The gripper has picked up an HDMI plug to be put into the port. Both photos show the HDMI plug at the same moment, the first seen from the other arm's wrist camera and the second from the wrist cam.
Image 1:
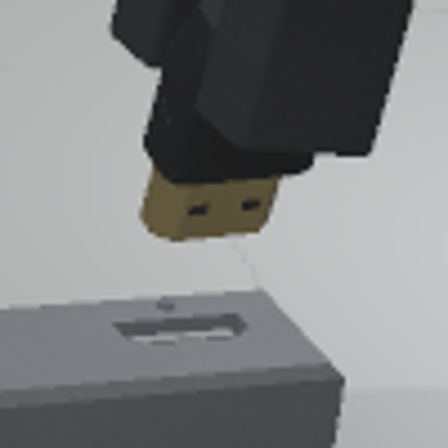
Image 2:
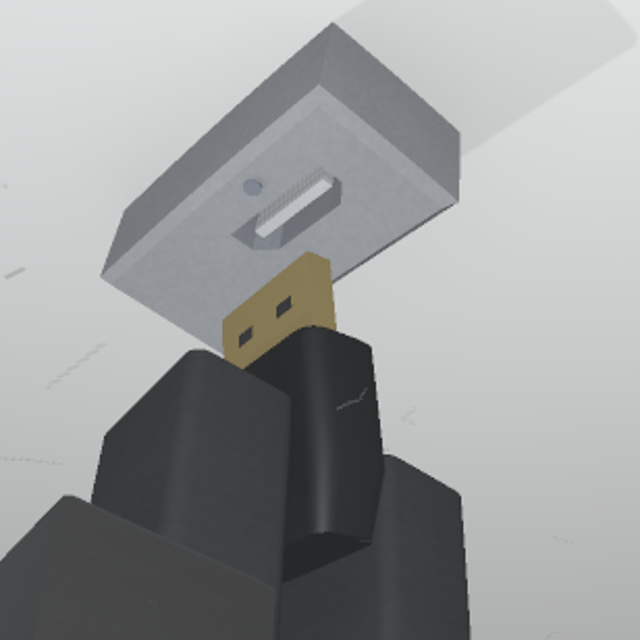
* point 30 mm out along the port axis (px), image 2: [245, 446]
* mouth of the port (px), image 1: [184, 329]
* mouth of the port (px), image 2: [291, 214]
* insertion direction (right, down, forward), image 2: [0.11, -0.85, 0.52]
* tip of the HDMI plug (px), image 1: [207, 225]

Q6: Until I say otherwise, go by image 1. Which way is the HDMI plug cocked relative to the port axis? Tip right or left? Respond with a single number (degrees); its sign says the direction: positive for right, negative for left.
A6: -7
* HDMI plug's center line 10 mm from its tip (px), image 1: [229, 150]
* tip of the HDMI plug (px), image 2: [280, 291]
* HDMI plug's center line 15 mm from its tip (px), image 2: [290, 430]

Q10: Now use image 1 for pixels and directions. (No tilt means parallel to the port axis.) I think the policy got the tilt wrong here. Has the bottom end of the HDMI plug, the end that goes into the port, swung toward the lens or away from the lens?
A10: away
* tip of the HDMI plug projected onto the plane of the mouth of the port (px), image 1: [192, 328]

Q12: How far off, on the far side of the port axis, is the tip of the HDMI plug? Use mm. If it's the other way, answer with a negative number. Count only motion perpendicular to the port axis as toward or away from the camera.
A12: 0.4
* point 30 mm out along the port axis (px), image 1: [221, 66]
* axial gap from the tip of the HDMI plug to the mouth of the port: 12.1 mm
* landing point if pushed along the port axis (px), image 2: [297, 210]
